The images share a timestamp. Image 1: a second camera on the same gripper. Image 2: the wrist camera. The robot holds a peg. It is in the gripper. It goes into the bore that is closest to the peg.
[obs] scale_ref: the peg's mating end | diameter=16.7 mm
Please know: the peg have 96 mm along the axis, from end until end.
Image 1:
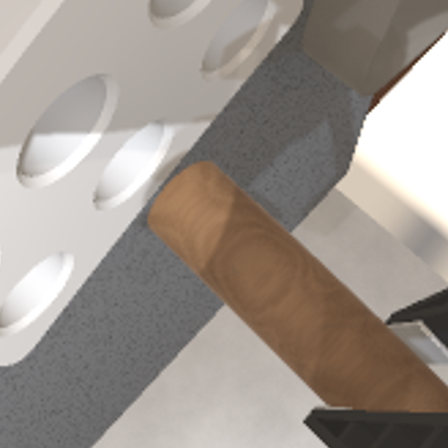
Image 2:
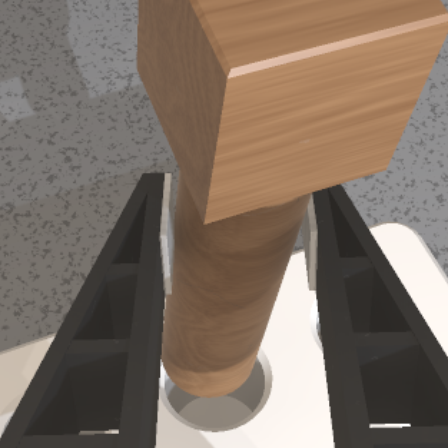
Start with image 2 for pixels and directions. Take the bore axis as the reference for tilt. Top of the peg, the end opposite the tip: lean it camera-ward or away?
Away
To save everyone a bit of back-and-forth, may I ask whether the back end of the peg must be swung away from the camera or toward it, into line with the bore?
Away
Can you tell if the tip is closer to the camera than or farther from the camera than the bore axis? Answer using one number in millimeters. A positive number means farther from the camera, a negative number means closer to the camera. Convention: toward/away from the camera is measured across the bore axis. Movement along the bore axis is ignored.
-1
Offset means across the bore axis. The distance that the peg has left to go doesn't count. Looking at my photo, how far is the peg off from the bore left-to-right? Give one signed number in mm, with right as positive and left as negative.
-1 mm
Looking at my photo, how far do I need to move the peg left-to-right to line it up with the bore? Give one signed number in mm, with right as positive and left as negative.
+1 mm
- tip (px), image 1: (182, 196)
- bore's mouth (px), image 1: (134, 165)
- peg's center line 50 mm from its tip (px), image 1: (381, 390)
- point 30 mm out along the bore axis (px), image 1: (256, 267)
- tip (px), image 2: (208, 351)
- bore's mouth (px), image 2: (214, 377)
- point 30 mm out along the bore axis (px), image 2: (212, 292)
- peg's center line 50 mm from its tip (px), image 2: (238, 210)
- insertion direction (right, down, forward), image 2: [0.01, 0.60, 0.80]
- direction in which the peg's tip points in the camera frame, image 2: [-0.09, 0.51, 0.86]
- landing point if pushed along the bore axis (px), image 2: (208, 380)
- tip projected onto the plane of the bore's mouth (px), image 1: (138, 160)
